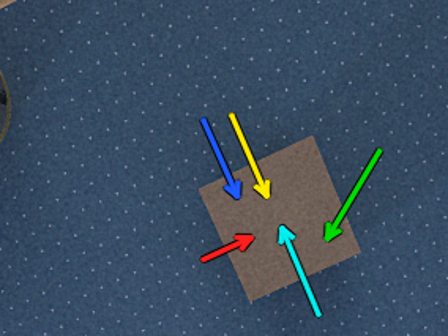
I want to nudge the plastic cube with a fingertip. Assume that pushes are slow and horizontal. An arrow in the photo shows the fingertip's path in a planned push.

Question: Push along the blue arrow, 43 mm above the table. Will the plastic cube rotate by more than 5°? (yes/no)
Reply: yes
